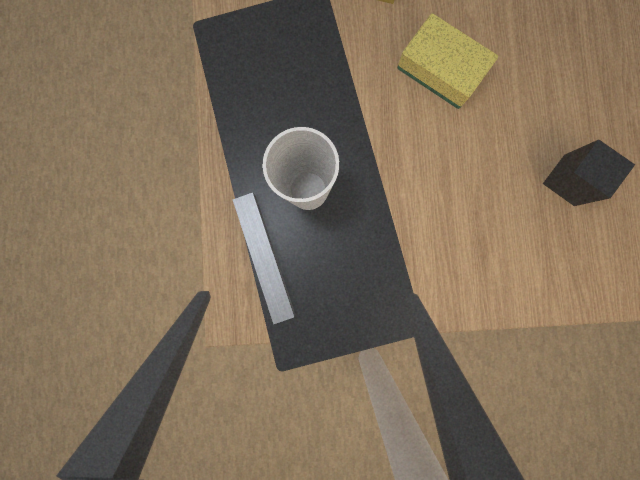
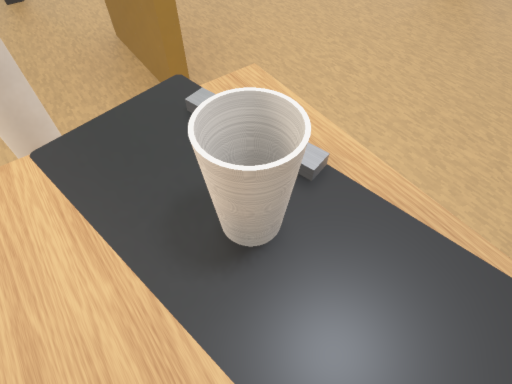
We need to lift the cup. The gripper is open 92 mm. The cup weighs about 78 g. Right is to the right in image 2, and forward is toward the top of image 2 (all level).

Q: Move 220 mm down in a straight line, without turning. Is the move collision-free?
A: Yes
